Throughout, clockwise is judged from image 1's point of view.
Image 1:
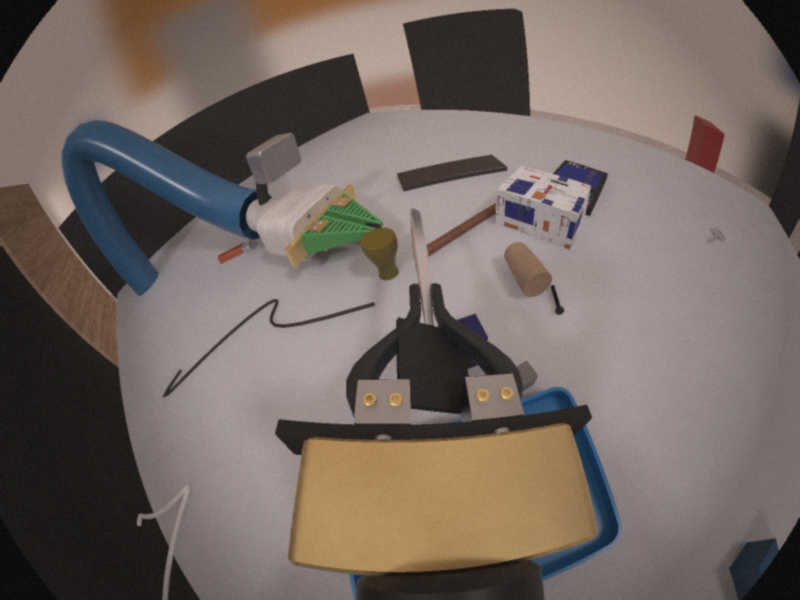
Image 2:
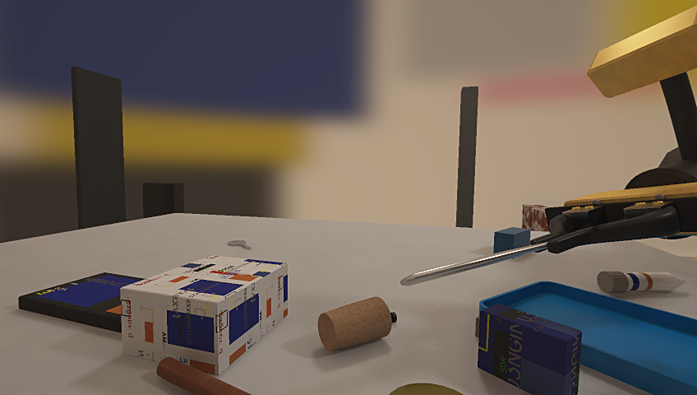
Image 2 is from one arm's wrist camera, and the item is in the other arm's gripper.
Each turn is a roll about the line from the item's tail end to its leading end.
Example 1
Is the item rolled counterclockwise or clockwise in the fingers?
clockwise
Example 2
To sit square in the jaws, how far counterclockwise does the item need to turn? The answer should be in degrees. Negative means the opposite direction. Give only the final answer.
23
